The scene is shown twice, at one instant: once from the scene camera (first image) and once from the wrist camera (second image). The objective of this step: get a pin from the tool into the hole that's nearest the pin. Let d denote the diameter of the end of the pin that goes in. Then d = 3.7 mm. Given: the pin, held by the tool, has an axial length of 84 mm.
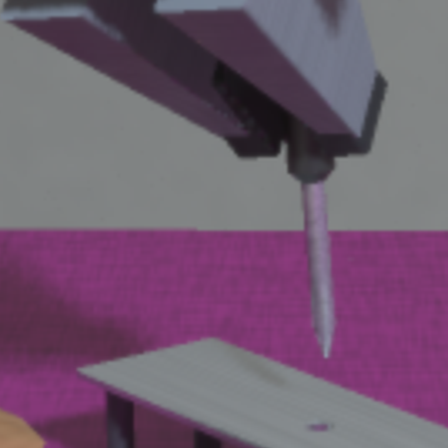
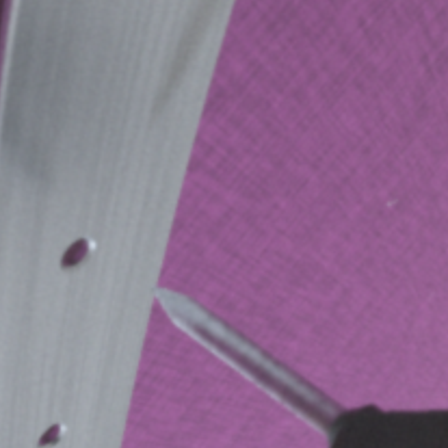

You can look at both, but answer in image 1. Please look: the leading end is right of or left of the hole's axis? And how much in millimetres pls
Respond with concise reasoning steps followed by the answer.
Leading end at x=326, y=358, hole at x=318, y=425
Gap along the axis ≈ 10.8 mm
Pushed straight in, it lands at x=325, y=419
Its miss has a component of 7.2 px right
Scale that way ≈ 6.12 px/mm
Offset = 7.2 / 6.12 = 1.2 mm
Answer: right, 1.2 mm

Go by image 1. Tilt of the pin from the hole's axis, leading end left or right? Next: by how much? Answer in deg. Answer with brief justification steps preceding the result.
Leading end at x=326, y=358
30 mm back along its center line: x=312, y=179
If it were straight, that would be at x=329, y=183
The difference has a component of 17.5 px left
At about 6.23 px/mm, that's 17.5 / 6.23 = 2.8 mm
Its rear end leans asin(2.8 / 30) = 5° that way, so its leading end points right
Answer: right, 5°

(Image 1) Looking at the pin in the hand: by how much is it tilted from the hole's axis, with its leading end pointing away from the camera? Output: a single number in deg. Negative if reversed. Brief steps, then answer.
If it were straight, the pin would be seen about 72° from end-on
It's seen about 78° from end-on
Its rear end leans 78 - 72 = 6° away from the camera, so its leading end points toward the camera
Answer: -6

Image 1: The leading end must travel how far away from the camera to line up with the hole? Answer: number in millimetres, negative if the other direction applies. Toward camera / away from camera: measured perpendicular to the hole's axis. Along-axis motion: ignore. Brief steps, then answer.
Image 1: leading end at x=326, y=358, hole at x=318, y=425
Image 2: leading end at x=153, y=287, hole at x=77, y=255
Let g be the gap along the axis, d the offset away from image 1's camera, and s the offset to the right in image 1
s ≈ 1.2 mm
In image 1 it looks 11.2 mm out along the axis: 0.94 g + 0.33 d = 11.2
In image 2 it looks -3.2 mm across the axis (down is positive): -0.98 d - 0.18 s = -3.2
Solving: g = 10.8 mm, d = 3.0 mm
Answer: -3.0
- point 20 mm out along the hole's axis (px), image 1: x=320, y=310
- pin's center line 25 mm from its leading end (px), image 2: x=306, y=400
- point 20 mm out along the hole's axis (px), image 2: x=183, y=354
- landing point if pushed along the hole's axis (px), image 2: x=98, y=237

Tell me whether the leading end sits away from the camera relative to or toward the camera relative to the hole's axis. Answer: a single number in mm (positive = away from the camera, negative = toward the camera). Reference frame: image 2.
0.6
